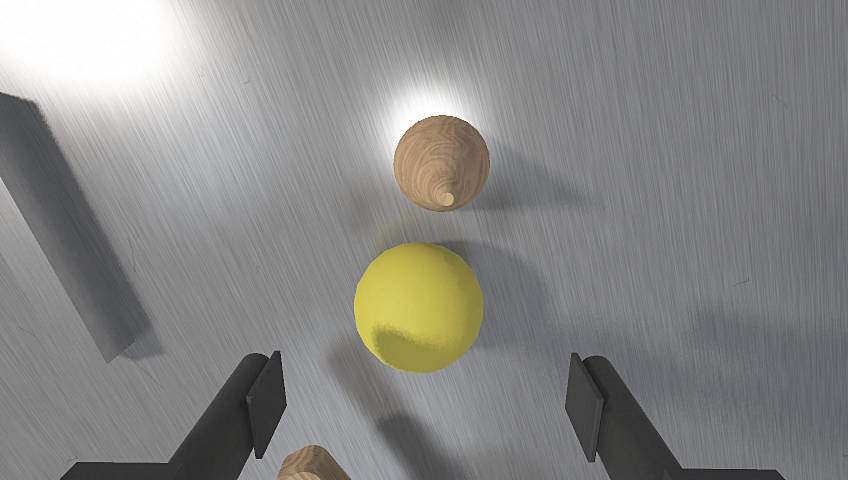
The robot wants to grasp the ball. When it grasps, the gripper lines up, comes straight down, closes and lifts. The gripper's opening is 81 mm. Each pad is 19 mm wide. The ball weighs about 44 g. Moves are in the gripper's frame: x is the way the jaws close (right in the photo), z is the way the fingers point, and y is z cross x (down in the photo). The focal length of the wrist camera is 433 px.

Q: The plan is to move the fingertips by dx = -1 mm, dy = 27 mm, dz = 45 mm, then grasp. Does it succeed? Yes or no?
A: No
